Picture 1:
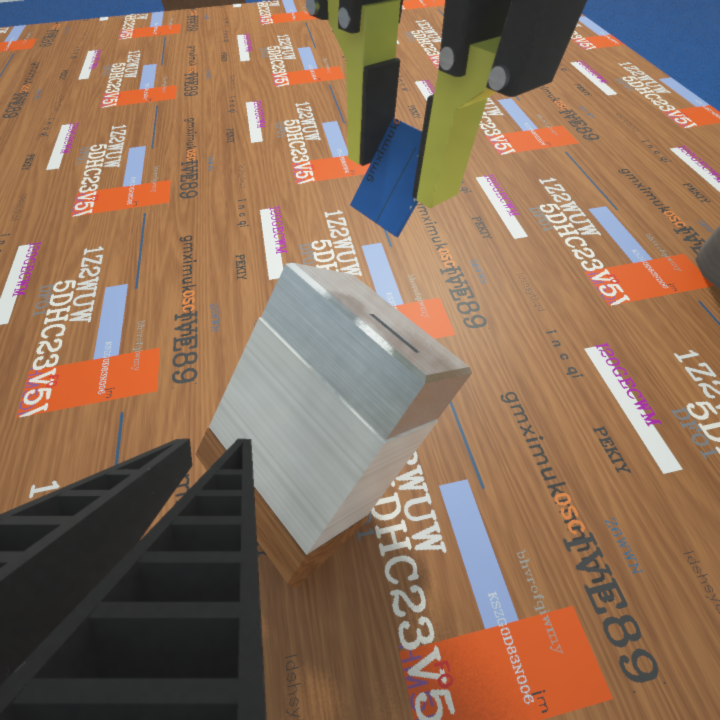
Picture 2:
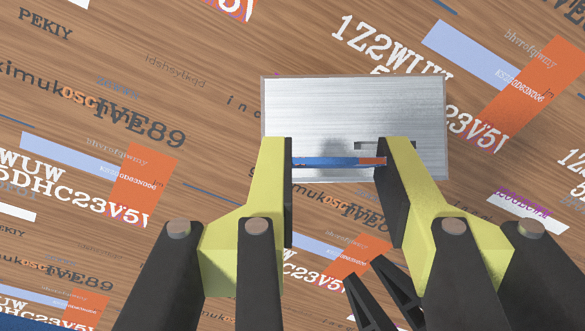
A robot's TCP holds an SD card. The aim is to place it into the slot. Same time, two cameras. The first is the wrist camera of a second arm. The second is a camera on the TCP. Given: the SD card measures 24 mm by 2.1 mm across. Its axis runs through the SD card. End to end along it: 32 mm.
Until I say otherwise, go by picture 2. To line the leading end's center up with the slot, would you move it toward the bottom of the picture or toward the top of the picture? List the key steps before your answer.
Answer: Leading end at (328, 165), slot at (384, 145)
Gap along the axis ≈ 30.4 mm
Pushed straight in, it lands at (321, 168)
Its miss has a component of 23.1 px toward the bottom of the picture
Scale that way ≈ 2.47 px/mm
Offset = 23.1 / 2.47 = 9.4 mm
Answer: up

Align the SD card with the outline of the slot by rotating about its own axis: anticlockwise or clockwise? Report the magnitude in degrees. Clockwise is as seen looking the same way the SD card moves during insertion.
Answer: anticlockwise, 1°

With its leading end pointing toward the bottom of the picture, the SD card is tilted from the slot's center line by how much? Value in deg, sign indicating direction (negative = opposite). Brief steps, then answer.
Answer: Leading end at (328, 165)
30 mm back along its center line: (338, 161)
If it were straight, that would be at (338, 161)
The difference has a component of 0.0 px toward the bottom of the picture
At about 3.88 px/mm, that's 0.0 / 3.88 = 0.0 mm
Its rear end leans asin(0.0 / 30) = 0° that way
Answer: 0
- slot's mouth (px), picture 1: (393, 332)
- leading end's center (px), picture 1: (373, 221)
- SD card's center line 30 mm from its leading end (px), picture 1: (417, 137)
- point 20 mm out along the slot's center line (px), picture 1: (421, 287)
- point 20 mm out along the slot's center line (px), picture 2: (397, 140)
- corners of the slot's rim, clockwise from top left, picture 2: (353, 141), (415, 140), (416, 148), (353, 149)
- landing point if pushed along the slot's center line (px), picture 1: (334, 293)

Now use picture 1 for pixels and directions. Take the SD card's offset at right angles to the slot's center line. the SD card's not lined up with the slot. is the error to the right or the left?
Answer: to the left

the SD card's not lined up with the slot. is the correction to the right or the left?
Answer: to the right
